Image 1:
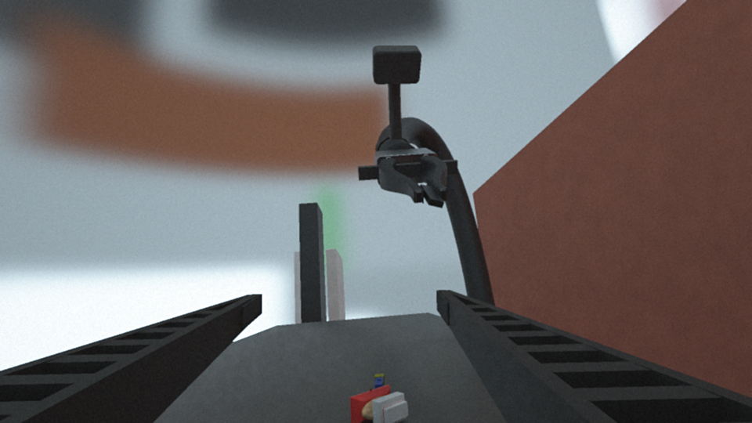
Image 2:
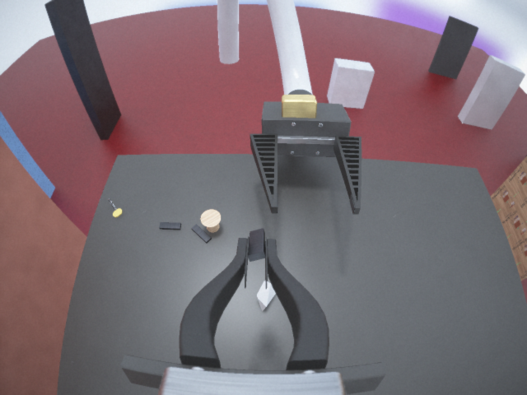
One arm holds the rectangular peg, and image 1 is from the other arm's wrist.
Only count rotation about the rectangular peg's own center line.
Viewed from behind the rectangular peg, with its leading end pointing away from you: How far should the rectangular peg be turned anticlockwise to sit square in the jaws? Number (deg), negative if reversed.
-18
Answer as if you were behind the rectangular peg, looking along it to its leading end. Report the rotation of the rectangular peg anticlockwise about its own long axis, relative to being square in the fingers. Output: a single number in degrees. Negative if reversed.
18
